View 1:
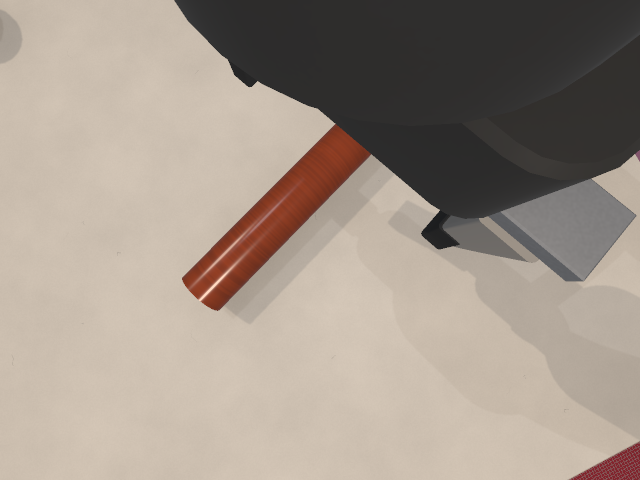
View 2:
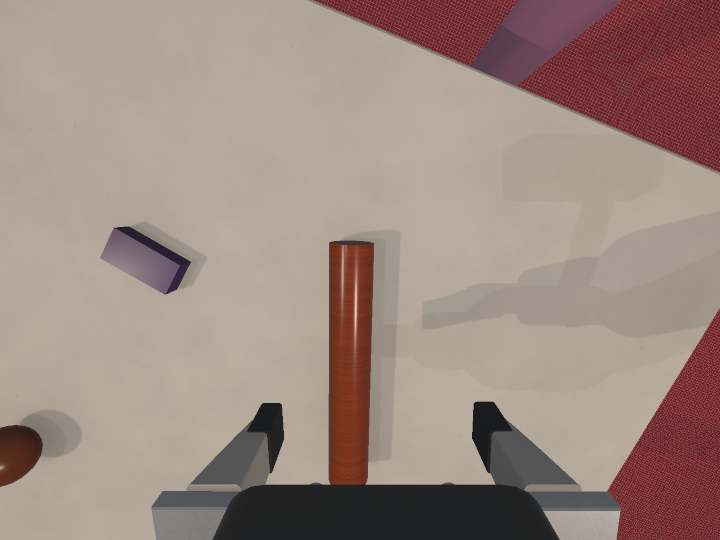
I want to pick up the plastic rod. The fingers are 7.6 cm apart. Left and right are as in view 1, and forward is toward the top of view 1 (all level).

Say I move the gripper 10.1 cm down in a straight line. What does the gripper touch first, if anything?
The table
